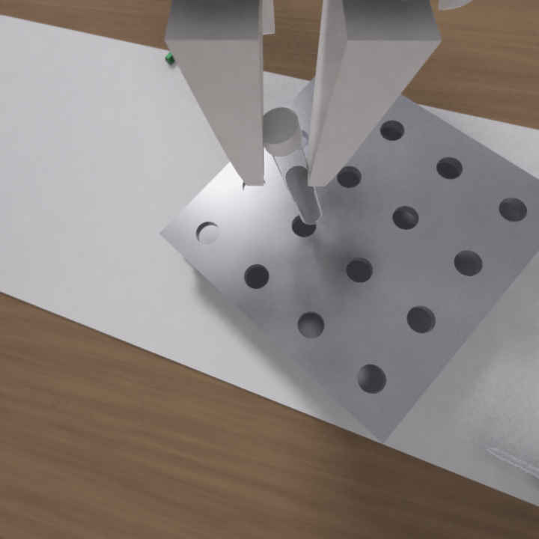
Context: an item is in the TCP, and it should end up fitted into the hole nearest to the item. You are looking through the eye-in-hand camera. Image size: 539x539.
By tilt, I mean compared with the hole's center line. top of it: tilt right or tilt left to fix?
right
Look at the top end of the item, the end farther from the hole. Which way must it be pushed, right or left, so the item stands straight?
Right
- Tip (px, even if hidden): [311, 215]
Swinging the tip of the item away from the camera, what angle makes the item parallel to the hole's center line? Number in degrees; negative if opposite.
0
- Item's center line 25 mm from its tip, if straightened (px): [312, 190]
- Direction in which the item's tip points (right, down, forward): [0.27, 0.25, 0.93]
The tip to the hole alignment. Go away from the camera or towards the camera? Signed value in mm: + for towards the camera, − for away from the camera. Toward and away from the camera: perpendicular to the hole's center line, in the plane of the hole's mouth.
-0.9
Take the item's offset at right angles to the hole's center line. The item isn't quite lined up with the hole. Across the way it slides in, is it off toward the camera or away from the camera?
toward
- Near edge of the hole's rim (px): [303, 237]
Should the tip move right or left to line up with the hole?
Left
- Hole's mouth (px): [303, 225]
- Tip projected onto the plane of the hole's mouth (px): [311, 226]
